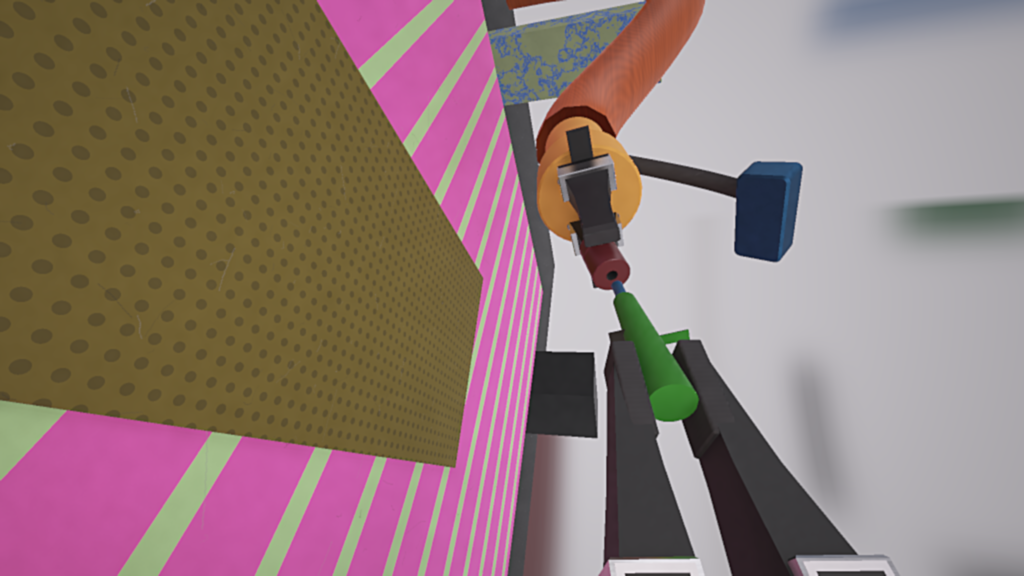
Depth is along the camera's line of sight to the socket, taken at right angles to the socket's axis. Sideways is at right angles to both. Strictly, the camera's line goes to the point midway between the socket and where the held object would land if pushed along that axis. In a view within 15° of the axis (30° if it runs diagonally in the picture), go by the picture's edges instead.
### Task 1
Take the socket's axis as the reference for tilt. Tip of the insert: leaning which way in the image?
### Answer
Right

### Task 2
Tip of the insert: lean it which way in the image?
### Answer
Left

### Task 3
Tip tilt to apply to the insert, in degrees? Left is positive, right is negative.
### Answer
+1.7°

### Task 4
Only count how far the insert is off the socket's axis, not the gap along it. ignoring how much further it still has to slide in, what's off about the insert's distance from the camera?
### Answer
it's too close

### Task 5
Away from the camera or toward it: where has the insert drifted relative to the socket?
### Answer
Toward it

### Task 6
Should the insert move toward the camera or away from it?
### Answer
away

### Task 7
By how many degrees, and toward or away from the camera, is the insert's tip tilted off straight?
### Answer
12.7 degrees, away from the camera.

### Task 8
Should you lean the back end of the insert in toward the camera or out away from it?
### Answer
away

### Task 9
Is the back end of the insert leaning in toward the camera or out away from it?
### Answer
toward
